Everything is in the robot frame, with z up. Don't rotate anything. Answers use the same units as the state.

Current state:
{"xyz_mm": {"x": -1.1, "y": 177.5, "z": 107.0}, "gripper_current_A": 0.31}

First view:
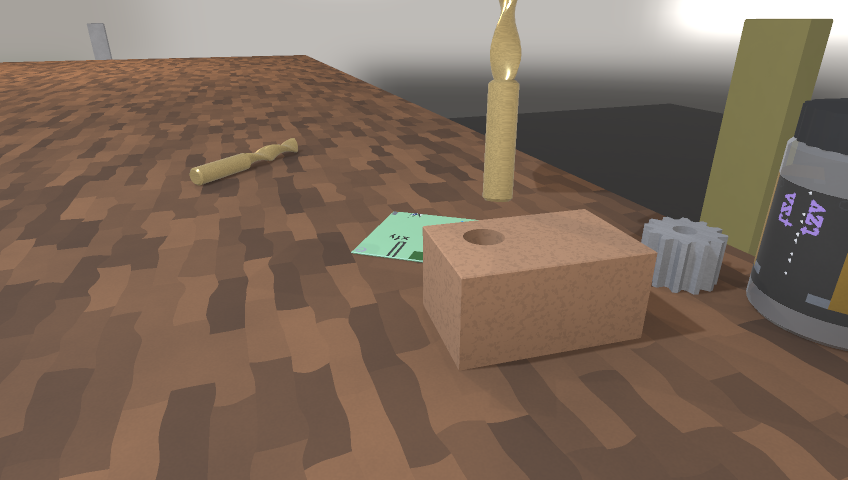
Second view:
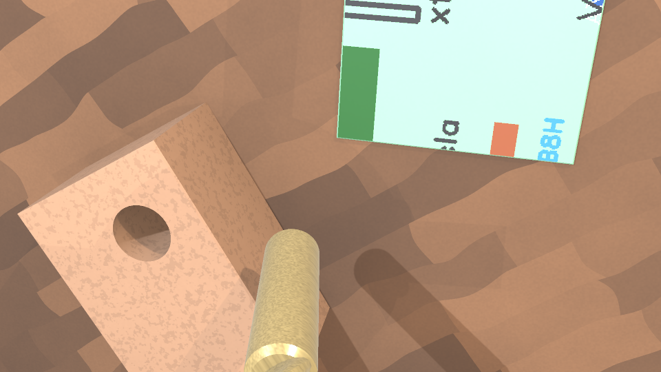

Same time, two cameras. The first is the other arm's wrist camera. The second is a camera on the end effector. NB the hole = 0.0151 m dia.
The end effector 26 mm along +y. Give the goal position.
{"x": -1.1, "y": 203.5, "z": 107.0}
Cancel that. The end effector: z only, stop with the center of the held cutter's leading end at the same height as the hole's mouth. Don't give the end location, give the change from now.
{"x": 0.0, "y": 0.0, "z": -1.2}
